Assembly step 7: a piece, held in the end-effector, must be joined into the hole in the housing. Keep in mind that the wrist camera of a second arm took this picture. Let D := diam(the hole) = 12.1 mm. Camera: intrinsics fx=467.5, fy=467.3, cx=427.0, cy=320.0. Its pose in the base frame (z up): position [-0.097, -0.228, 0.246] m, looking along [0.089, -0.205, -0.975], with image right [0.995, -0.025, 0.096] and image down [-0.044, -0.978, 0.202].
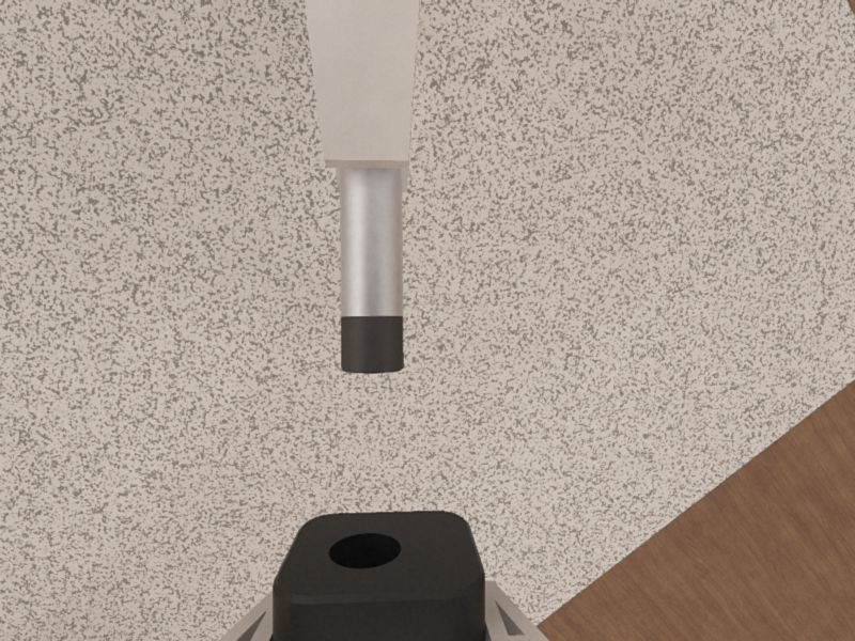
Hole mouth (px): (365, 549)
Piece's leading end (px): (372, 370)
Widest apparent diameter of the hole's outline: 73 px
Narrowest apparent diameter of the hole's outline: 35 px
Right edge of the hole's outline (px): (401, 547)
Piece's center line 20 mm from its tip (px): (371, 252)
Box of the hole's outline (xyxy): [328, 533, 401, 568]
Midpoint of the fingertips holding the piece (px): (370, 178)
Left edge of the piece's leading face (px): (342, 371)
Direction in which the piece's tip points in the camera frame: [0.01, 1.00, 0.01]
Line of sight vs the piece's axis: 84 degrees
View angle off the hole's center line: 64 degrees
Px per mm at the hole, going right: 6.0
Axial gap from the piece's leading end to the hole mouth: 30 mm
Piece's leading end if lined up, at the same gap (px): (363, 371)
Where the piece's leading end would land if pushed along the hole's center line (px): (374, 548)
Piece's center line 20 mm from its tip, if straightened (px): (371, 252)
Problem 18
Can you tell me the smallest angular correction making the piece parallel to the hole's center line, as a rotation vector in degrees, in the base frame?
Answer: [0, 0, 0]
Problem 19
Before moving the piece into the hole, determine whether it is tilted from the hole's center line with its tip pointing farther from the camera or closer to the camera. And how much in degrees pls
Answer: 0 degrees
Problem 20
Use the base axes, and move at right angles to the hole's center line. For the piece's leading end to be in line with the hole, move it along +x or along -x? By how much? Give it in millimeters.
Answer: 1 mm -x
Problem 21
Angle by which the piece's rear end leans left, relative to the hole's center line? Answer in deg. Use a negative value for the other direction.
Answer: 0
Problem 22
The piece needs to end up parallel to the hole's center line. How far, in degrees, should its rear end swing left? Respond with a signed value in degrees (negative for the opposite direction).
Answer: 0
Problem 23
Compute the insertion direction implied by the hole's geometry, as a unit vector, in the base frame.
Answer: [-0.04, -0.98, 0.20]
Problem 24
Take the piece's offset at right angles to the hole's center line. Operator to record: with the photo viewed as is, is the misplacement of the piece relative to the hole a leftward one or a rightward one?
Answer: Rightward
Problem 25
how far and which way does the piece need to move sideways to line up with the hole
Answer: 1 mm left
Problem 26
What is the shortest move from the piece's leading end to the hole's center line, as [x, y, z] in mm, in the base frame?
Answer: [-1.5, 0.1, 0.1]
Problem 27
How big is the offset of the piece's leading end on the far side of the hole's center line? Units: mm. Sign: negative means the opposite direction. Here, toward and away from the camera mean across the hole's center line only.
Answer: 0
